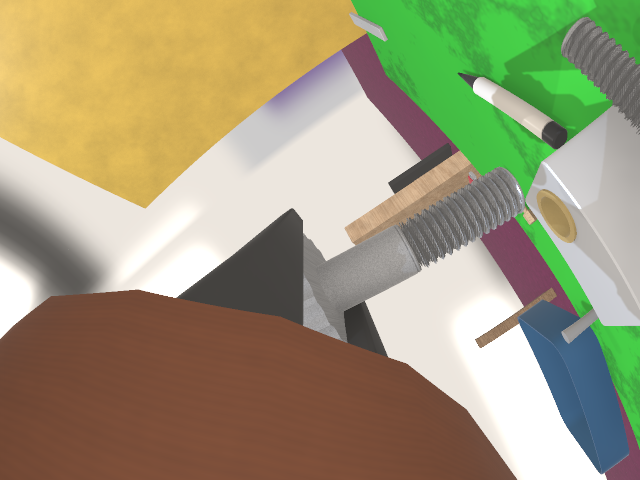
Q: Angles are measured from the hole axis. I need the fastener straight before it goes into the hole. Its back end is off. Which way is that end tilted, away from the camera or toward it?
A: Toward the camera.
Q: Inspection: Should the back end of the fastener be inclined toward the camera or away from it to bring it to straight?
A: The back end should be inclined 5.0° away from the camera.
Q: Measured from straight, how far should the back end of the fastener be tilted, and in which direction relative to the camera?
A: 5.0°, away from the camera
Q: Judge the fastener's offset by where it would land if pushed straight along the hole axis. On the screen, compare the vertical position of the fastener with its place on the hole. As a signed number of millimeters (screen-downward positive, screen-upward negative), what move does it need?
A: +20 mm
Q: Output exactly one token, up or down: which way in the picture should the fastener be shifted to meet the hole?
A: down
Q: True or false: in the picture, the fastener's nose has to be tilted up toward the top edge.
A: True
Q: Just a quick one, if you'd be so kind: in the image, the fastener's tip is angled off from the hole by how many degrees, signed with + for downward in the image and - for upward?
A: +3.8°
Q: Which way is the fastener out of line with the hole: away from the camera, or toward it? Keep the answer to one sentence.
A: It is out of line toward the camera.
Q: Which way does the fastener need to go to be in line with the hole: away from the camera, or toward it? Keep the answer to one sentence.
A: It needs to go away from the camera.
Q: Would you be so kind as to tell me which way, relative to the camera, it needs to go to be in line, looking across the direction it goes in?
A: Away from the camera
